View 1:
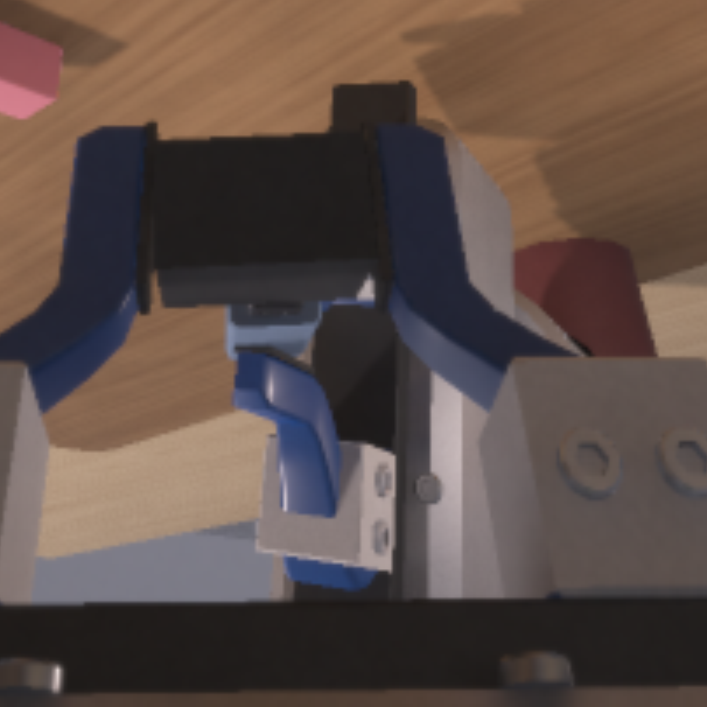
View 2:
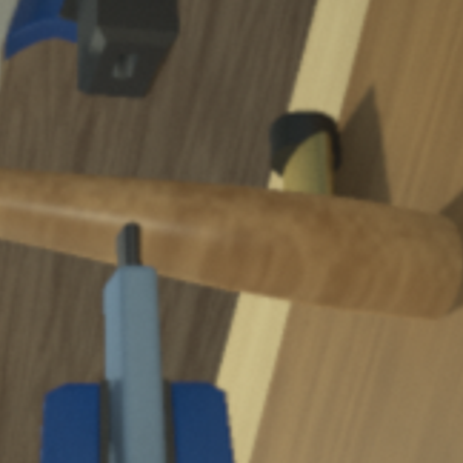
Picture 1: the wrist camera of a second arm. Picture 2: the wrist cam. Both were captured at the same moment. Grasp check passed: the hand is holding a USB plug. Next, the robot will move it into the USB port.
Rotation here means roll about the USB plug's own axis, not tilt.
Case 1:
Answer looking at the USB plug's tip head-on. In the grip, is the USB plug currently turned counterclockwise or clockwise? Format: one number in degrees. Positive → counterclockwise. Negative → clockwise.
10
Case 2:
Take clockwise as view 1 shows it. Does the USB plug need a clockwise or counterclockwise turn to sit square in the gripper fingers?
clockwise
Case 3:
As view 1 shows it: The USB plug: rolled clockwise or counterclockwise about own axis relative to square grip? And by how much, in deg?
10° counterclockwise
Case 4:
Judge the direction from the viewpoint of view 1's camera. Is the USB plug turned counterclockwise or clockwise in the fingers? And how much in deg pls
10° counterclockwise
